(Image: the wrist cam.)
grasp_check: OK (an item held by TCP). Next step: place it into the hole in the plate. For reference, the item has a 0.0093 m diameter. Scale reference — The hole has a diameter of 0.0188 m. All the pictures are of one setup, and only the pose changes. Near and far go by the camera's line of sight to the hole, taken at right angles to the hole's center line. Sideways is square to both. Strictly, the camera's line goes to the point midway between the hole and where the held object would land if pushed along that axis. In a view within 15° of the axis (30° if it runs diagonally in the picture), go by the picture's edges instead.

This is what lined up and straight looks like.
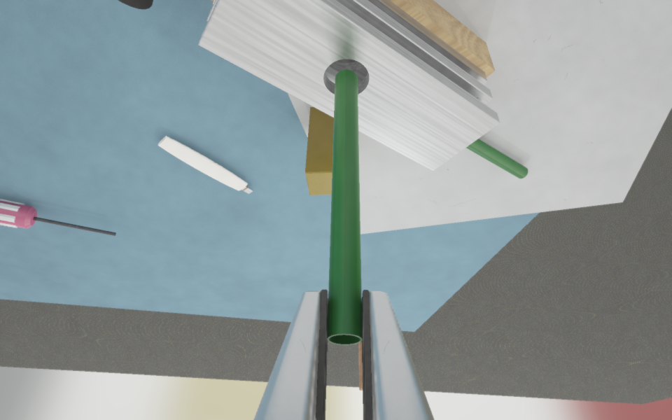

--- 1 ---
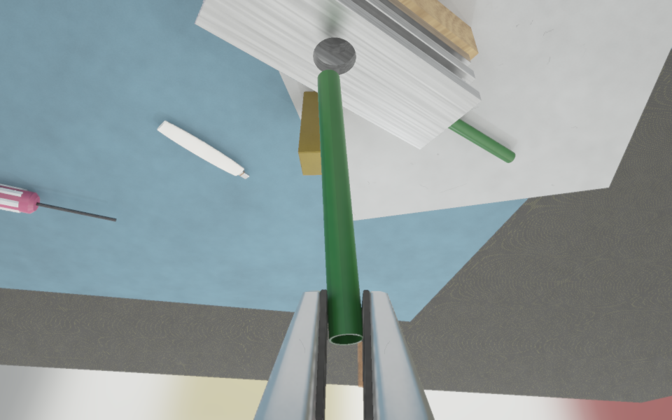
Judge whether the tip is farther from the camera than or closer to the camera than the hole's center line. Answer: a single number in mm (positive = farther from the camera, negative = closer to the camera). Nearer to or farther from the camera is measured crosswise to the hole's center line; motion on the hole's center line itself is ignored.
-1
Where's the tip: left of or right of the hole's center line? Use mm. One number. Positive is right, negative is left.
-2

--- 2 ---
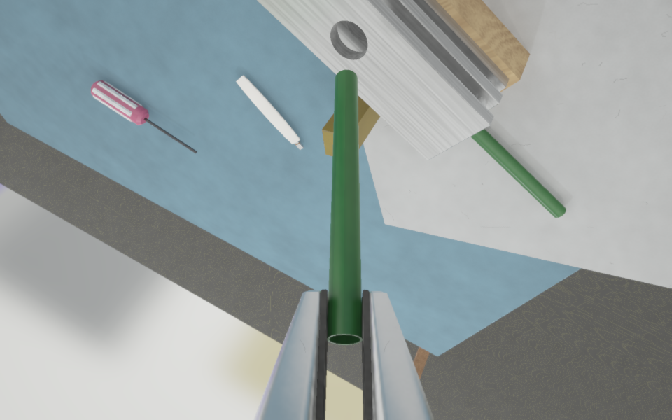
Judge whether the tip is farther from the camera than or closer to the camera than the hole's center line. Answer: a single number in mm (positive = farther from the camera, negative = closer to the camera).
-7
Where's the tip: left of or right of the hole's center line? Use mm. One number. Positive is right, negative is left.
9

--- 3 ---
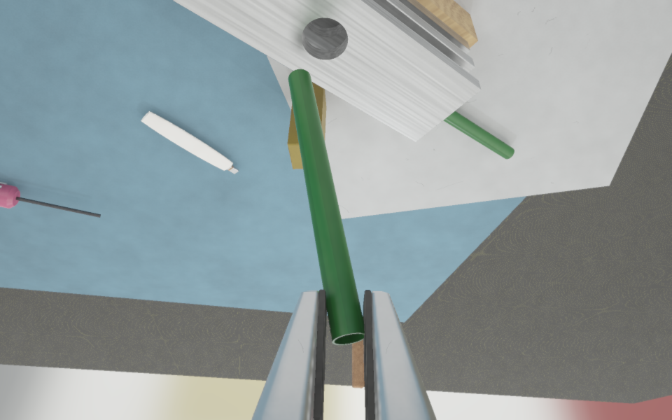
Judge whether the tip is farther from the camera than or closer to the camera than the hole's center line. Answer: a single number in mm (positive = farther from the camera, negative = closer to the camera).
10
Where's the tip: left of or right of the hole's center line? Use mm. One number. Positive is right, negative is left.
-9

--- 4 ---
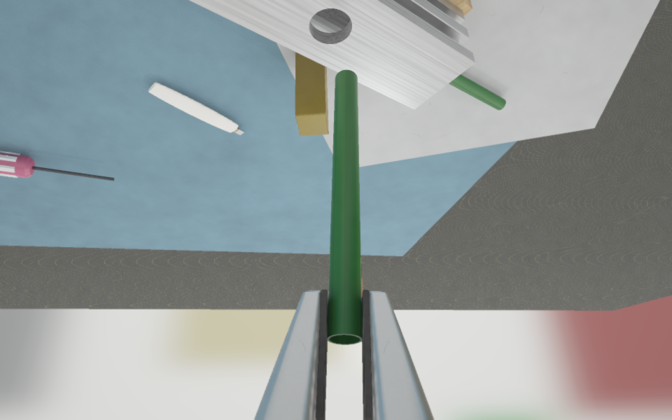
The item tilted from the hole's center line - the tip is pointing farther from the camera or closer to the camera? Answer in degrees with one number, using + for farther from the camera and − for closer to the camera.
10
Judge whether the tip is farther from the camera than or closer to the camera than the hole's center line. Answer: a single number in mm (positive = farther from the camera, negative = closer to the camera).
2
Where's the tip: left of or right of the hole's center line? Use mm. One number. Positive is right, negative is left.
6
